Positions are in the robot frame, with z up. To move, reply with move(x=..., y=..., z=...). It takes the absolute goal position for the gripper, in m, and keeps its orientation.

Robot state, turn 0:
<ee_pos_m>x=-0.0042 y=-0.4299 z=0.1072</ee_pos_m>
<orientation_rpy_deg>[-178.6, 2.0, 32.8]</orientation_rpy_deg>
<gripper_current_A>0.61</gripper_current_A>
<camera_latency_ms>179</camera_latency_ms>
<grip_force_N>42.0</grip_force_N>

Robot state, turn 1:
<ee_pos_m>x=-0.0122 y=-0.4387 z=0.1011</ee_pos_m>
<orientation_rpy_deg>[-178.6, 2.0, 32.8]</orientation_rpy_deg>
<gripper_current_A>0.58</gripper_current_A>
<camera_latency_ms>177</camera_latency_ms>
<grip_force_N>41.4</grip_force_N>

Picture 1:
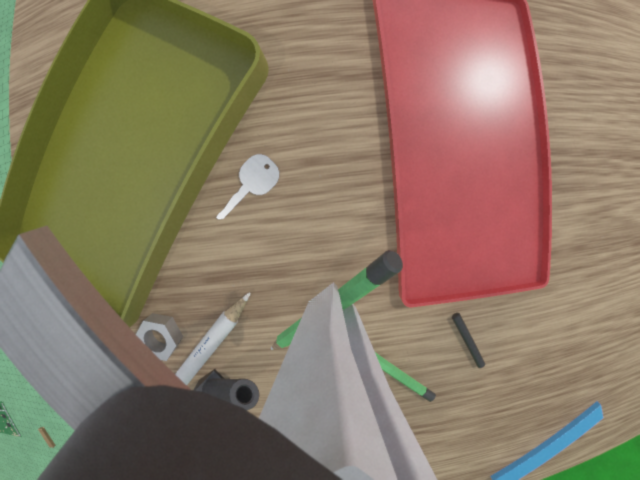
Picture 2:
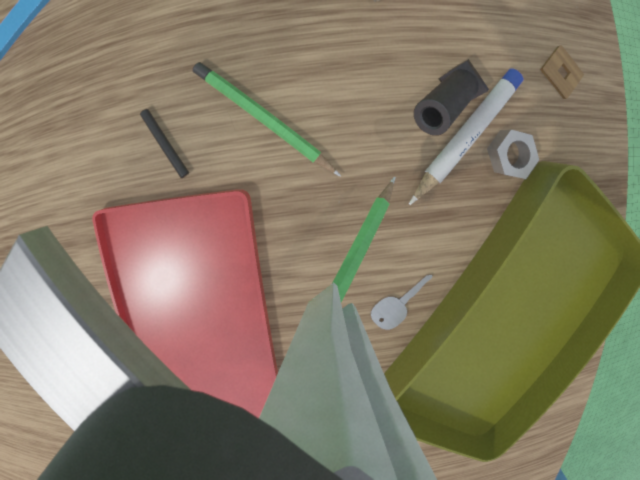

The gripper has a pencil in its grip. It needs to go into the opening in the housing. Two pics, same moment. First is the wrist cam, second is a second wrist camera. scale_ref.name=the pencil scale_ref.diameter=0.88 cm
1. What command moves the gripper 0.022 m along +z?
move(x=-0.0122, y=-0.4387, z=0.1231)
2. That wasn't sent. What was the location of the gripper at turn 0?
x=-0.0042 y=-0.4299 z=0.1072
